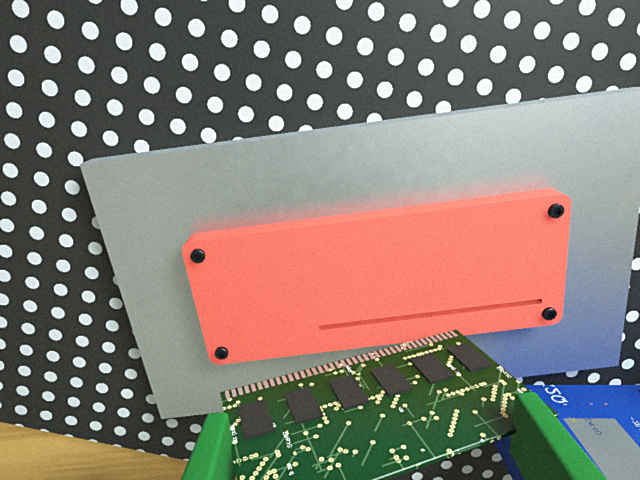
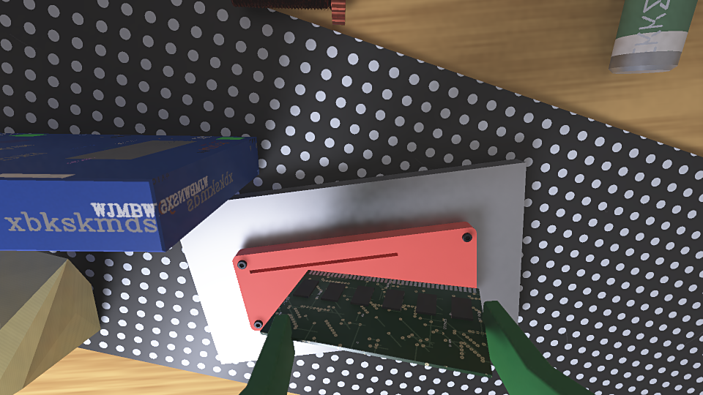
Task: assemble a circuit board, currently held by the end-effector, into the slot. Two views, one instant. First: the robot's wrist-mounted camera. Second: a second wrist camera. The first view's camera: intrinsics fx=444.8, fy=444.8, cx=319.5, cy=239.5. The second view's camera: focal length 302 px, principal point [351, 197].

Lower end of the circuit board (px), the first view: [347, 359]
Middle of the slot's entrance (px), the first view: [429, 314]
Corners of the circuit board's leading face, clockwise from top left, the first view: [226, 390], [451, 330], [451, 334], [227, 394]
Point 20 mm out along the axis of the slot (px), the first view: [444, 344]
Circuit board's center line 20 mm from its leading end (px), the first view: [373, 397]
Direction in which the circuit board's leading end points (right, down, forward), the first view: [-0.32, -0.31, 0.89]
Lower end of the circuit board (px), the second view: [386, 279]
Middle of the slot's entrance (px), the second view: [323, 263]
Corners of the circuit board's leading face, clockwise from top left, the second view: [311, 269], [474, 287], [474, 290], [312, 272]
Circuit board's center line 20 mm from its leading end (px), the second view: [378, 305]
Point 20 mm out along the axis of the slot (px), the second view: [320, 283]
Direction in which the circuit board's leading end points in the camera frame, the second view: [0.29, -0.32, 0.90]
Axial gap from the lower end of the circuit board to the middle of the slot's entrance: 23 mm
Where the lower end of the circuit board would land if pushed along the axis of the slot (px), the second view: [381, 256]
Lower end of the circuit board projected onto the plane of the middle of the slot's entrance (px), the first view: [342, 324]

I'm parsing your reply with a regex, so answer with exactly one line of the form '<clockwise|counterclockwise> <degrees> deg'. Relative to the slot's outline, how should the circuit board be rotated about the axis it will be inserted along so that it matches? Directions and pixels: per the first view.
counterclockwise 3.4 deg

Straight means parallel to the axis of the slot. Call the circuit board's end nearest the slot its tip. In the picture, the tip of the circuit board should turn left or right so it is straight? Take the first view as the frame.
right
